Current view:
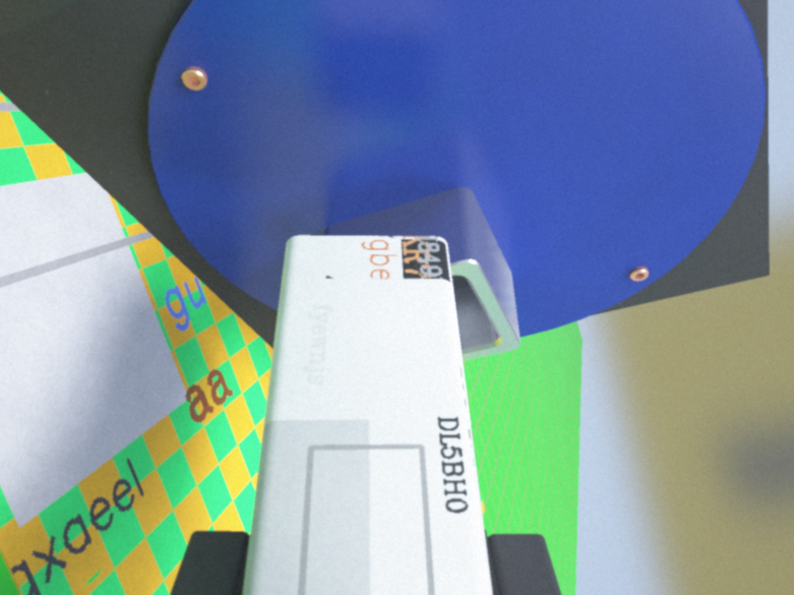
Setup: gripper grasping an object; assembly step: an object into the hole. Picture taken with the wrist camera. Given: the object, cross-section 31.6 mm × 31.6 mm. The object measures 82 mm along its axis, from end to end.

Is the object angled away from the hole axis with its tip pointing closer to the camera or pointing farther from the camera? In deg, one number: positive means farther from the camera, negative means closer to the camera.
+9
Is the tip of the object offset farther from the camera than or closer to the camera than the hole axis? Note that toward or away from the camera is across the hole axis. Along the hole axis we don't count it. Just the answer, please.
Closer
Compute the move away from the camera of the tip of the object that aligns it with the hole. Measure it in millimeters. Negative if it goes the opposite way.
+31.8
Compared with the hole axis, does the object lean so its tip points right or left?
Left
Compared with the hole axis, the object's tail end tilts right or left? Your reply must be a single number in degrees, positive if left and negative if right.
-2
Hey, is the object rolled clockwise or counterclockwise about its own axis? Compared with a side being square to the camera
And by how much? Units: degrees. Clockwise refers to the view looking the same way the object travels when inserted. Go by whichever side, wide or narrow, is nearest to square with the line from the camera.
0°
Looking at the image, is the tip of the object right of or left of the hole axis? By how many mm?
13.1 mm left
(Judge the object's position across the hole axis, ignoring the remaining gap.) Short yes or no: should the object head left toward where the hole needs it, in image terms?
No
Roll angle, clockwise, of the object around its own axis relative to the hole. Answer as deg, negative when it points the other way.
+25
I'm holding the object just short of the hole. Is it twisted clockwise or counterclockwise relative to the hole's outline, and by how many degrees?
Clockwise, 25 degrees.
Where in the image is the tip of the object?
[366, 294]
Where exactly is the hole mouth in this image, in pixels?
[423, 326]
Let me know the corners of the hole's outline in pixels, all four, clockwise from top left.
[340, 306], [462, 275], [501, 343], [391, 368]
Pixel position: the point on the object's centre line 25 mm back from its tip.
[367, 389]
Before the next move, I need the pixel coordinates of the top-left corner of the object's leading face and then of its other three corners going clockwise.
[285, 235], [448, 236], [436, 344], [295, 344]
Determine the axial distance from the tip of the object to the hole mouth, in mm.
13.7
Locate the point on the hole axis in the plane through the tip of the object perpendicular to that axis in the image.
[425, 372]
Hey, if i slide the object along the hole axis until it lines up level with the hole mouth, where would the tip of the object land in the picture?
[368, 244]
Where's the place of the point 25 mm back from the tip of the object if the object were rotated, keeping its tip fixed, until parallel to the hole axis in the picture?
[363, 401]
